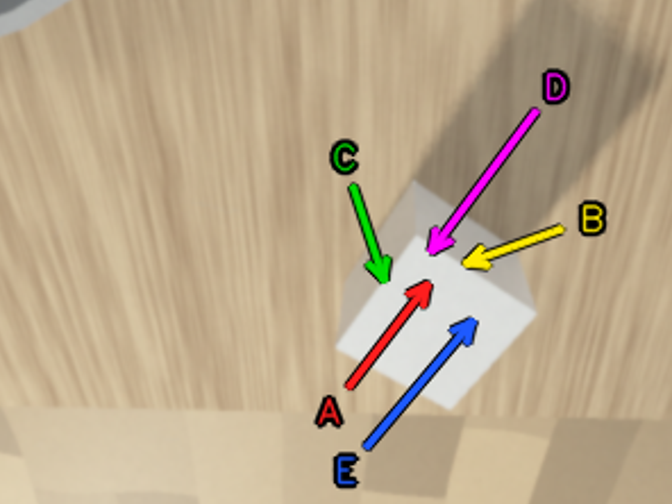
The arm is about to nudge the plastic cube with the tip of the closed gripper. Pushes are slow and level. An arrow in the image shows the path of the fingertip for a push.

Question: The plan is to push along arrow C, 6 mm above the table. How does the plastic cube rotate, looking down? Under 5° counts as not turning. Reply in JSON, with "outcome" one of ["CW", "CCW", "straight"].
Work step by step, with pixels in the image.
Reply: The push goes from [353, 187] to [383, 279].
In the image, it goes mostly down.
The center of mass is at [431, 296]. Projected to the push's height, it's at [430, 275].
The push's line passes left of the center of mass.
Pushing down, left of the center of mass, turns it counterclockwise.
Answer: {"outcome": "CCW"}
